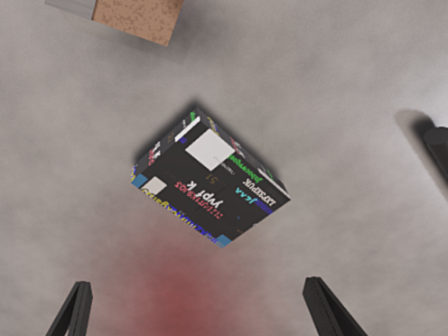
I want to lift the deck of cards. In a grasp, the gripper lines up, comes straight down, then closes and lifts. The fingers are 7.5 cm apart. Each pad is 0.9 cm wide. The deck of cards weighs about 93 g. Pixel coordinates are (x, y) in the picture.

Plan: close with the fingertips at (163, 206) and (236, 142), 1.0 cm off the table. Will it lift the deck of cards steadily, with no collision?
Yes
